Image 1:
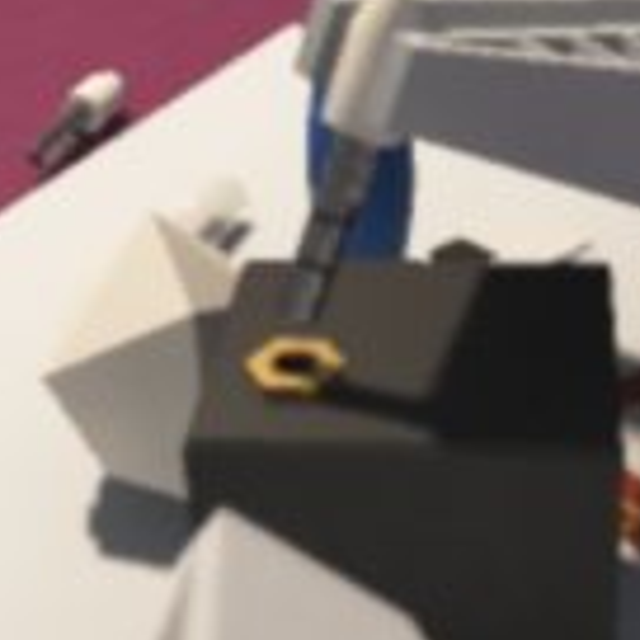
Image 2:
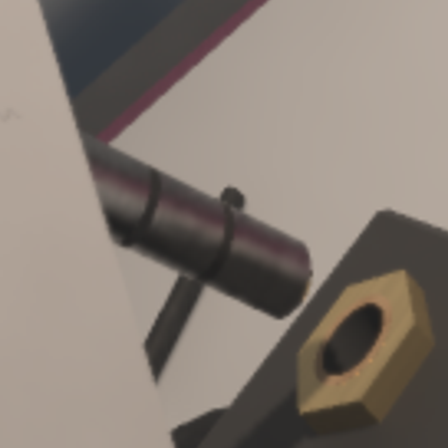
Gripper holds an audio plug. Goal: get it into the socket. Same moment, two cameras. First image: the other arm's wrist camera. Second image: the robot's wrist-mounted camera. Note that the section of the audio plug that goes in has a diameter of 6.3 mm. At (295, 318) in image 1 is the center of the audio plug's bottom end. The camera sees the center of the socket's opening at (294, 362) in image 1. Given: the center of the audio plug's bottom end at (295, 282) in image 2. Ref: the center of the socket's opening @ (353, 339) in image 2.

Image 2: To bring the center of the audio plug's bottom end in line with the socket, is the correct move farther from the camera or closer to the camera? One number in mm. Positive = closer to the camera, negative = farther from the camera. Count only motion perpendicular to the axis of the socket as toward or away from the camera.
-0.6
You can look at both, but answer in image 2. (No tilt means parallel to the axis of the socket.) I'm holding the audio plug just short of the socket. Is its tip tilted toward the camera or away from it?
Away from the camera.
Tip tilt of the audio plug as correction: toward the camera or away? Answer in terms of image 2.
As correction, the tip should be tilted 13° toward the camera.
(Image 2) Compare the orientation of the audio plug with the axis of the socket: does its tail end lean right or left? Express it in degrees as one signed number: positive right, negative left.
-19
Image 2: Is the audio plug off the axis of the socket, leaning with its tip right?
Yes
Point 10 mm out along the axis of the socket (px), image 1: (290, 303)
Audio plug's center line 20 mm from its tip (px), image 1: (339, 193)
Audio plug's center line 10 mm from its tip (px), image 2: (201, 237)
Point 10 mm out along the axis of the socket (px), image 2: (275, 251)
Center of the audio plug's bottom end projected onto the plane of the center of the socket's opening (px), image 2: (352, 346)
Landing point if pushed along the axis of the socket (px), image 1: (299, 360)
